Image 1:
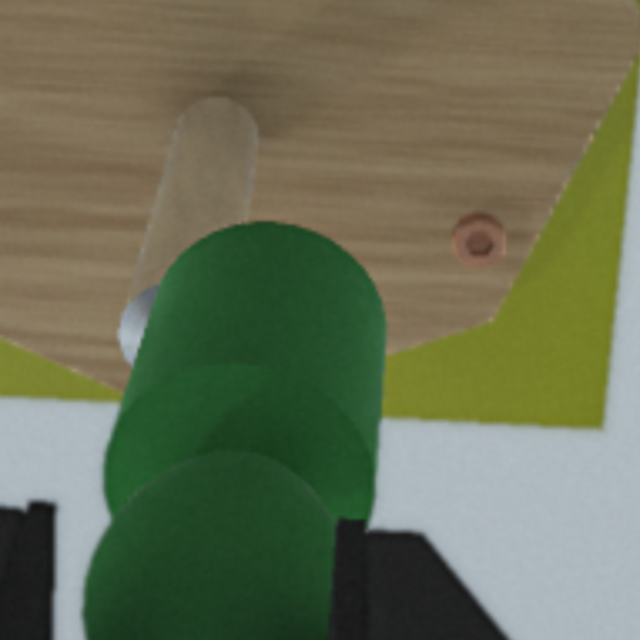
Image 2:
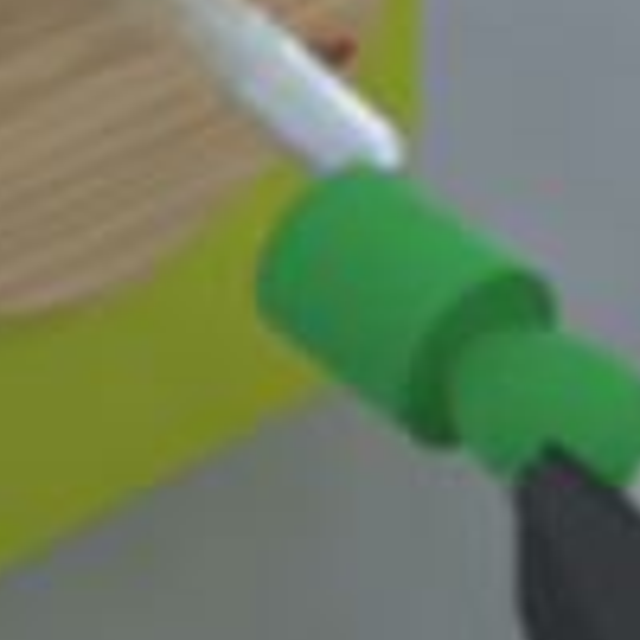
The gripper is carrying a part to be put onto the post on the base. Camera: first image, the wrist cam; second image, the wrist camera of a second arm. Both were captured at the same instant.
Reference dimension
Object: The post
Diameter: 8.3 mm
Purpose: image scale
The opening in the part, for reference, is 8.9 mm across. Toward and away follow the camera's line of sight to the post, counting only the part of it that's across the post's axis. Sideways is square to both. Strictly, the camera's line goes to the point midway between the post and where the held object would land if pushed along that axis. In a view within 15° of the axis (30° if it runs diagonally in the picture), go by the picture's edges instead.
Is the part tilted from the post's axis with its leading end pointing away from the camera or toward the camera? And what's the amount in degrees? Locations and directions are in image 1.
toward, 6°
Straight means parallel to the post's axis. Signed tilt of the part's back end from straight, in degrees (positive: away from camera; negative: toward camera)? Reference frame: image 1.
+6°
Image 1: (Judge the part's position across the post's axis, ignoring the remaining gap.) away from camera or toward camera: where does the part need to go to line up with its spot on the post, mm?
away from camera, 3 mm
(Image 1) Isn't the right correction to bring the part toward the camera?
No
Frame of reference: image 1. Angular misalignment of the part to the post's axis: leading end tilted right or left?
right
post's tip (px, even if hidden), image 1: x=173, y=345
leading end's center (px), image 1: x=269, y=326
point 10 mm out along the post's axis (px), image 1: x=160, y=410
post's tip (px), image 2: x=386, y=188
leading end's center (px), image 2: x=329, y=247
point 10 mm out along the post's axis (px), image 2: x=459, y=255
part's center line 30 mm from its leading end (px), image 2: x=575, y=430
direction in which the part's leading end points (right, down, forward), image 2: [-0.68, -0.45, 0.58]
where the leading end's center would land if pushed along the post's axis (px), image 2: x=322, y=240
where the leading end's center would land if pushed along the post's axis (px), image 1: x=269, y=320
